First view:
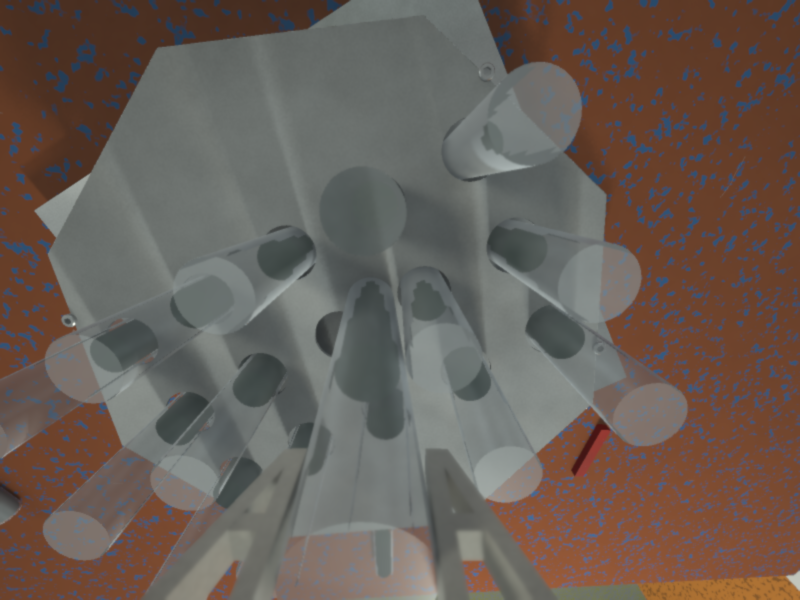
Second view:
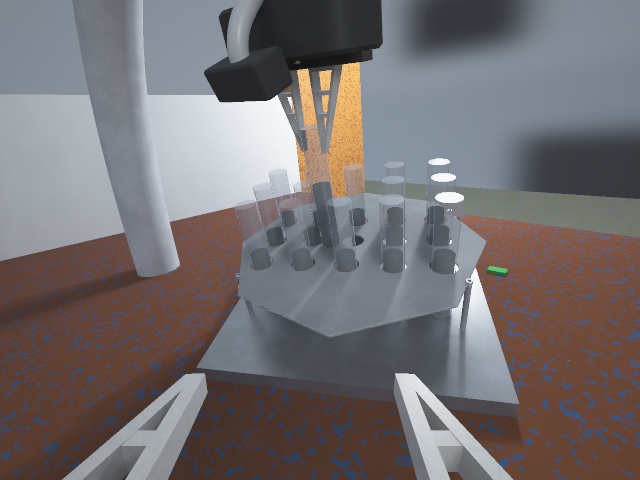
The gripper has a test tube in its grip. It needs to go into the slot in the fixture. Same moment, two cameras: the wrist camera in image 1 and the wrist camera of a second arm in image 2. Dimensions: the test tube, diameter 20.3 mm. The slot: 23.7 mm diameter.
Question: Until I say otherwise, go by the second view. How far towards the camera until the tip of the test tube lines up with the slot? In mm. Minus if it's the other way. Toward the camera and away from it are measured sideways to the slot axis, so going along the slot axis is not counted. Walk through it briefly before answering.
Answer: The second view: tip at (331, 244), slot at (352, 240)
The first view: tip at (370, 299), slot at (340, 335)
Let g be the gap along the axis, d the offset away from the second view's camera, and s the offset to the right in the second view
s ≈ -22.2 mm
In the second view it looks -1.9 mm out along the axis: 0.86 g + 0.52 d + 0.02 s = -1.9
In the first view it looks 6.7 mm across the axis (right is positive): 0.89 d - 0.46 s = 6.7
Solving: g = 0.7 mm, d = -3.9 mm
Answer: -3.9
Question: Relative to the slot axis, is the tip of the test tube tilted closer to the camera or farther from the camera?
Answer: closer
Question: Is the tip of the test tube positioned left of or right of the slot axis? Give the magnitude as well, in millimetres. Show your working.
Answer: Tip at (331, 244), slot at (352, 240)
Gap along the axis ≈ 0.6 mm
Pushed straight in, it lands at (331, 244)
Its miss has a component of 21.3 px left
Scale that way ≈ 0.96 px/mm
Offset = 21.3 / 0.96 = 22.2 mm
Answer: 22.2 mm left
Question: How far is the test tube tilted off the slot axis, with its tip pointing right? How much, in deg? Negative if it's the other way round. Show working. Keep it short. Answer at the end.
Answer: Tip at (331, 244)
50 mm back along its center line: (323, 199)
If it were straight, that would be at (325, 200)
The difference has a component of 1.6 px left
At about 1.04 px/mm, that's 1.6 / 1.04 = 1.5 mm
Its tail end leans asin(1.5 / 50) = 2° that way, so its tip points right
Answer: 2
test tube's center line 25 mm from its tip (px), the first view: (369, 319)
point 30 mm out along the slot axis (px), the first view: (328, 367)
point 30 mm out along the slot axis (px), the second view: (350, 214)
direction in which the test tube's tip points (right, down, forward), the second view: [0.16, 0.86, 0.48]
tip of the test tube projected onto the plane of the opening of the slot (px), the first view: (370, 298)
